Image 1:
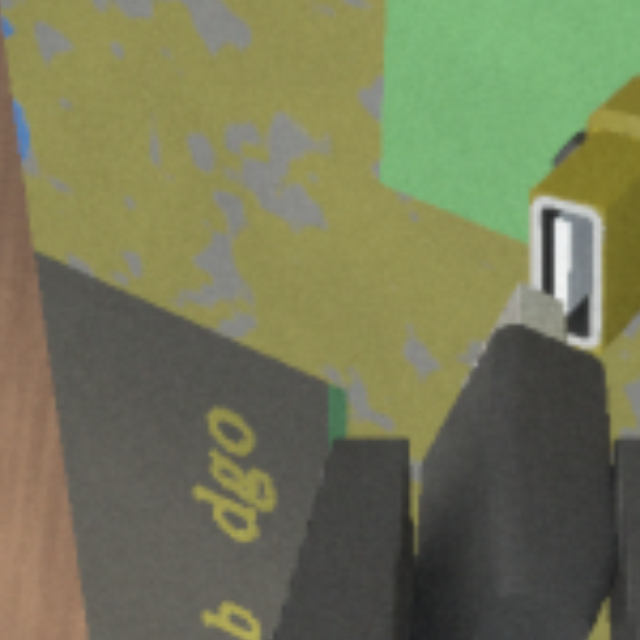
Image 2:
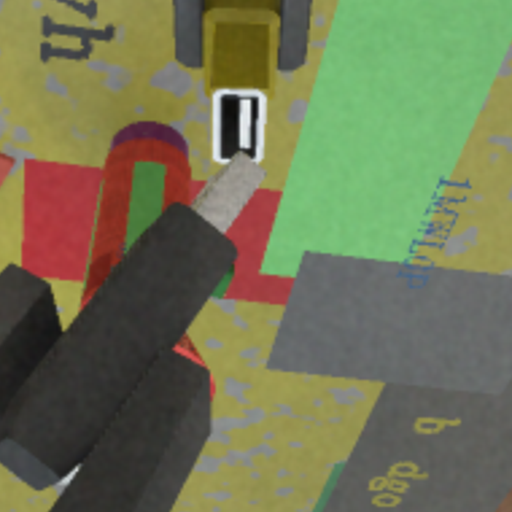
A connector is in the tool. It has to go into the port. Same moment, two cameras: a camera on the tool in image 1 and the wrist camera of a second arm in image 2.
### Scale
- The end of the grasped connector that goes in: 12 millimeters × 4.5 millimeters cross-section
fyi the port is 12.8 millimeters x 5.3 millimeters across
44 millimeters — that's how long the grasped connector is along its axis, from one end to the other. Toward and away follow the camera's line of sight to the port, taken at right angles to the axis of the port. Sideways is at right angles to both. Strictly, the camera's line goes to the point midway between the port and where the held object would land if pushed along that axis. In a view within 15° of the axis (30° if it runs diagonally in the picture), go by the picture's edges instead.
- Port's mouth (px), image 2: x=238, y=127
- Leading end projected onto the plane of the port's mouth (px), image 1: x=567, y=289
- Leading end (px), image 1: x=511, y=345
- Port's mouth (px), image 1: x=566, y=273
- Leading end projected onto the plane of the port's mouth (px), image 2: x=238, y=119
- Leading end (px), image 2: x=236, y=178
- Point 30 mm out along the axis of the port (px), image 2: x=232, y=313

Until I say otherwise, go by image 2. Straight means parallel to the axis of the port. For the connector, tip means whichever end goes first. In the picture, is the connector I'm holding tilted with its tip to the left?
No

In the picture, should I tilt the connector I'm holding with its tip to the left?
Yes

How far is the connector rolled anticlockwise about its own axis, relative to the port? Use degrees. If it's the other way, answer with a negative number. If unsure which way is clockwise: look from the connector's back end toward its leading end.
-26

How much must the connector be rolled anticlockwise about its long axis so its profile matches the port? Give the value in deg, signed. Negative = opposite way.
26
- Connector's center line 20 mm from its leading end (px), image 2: x=150, y=293
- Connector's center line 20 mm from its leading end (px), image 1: x=511, y=471
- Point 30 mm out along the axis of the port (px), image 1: x=393, y=445
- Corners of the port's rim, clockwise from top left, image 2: x=219, y=94, x=259, y=95, x=256, y=159, x=219, y=158

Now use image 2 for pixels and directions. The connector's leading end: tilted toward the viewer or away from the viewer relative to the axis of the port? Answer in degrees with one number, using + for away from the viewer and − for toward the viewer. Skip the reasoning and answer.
-3

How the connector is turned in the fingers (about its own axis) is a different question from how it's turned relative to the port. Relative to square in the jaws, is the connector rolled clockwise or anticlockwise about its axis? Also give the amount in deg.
26° clockwise
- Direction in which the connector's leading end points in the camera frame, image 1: [0.00, -0.61, 0.79]

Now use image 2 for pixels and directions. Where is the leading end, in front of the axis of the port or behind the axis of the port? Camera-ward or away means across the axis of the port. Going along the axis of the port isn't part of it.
In front

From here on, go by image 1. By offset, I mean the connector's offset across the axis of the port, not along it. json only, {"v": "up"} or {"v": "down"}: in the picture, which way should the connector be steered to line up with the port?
{"v": "up"}

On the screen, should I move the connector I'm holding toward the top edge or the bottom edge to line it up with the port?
top
